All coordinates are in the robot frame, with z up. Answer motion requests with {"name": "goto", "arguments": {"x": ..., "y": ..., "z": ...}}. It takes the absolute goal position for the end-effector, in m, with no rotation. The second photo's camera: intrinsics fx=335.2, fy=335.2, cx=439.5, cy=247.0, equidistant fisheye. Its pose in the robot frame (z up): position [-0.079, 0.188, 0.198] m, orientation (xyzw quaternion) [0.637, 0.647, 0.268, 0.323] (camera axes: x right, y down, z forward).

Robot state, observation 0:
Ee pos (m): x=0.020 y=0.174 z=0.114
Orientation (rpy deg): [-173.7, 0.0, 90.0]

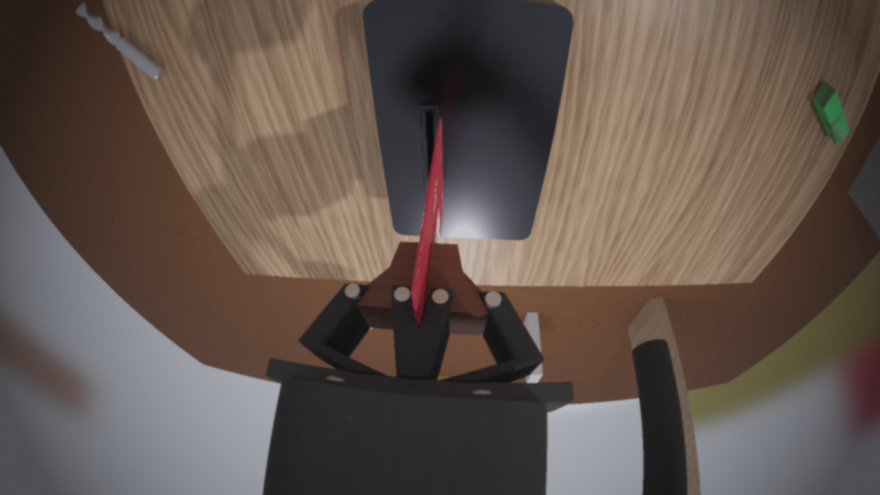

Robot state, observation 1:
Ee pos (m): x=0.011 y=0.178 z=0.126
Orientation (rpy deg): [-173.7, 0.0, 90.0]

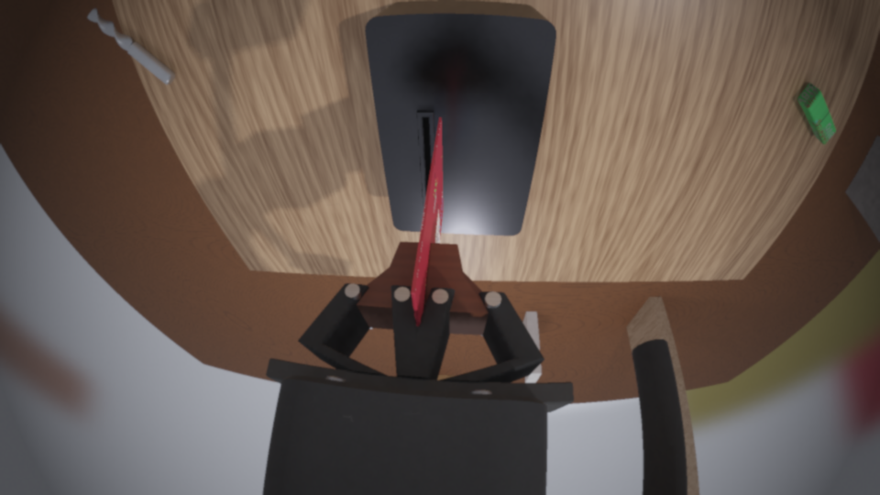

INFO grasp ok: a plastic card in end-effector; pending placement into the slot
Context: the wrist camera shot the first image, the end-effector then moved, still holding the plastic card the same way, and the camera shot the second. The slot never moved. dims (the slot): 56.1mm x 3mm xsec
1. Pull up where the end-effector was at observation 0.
x=0.020 y=0.174 z=0.114
